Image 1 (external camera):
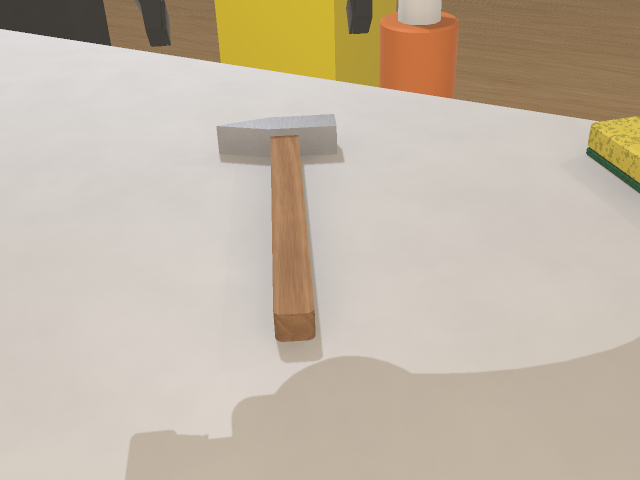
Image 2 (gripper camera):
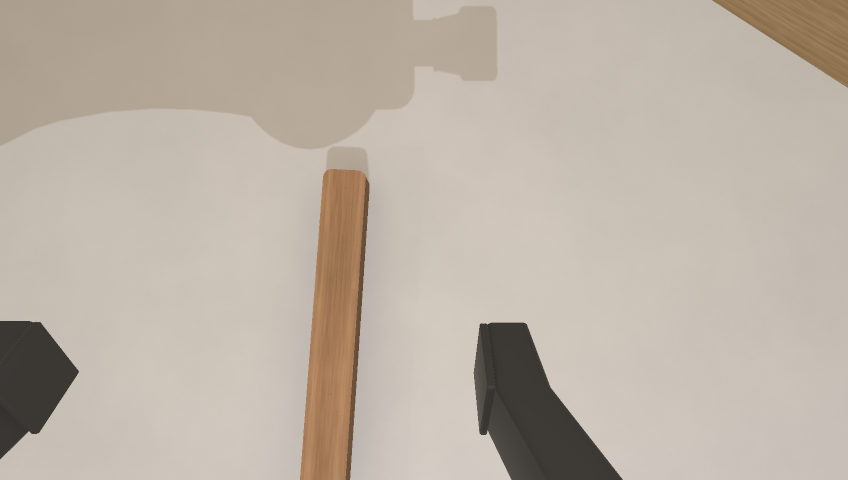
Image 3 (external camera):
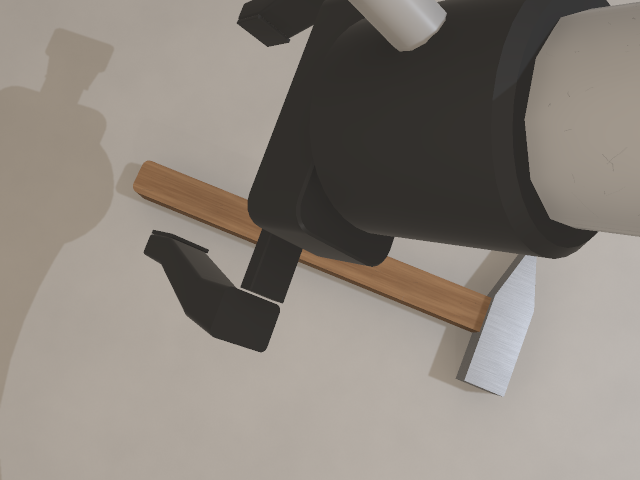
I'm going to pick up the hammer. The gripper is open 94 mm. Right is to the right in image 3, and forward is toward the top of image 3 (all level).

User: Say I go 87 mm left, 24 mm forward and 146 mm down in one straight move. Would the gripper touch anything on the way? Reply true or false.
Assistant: true
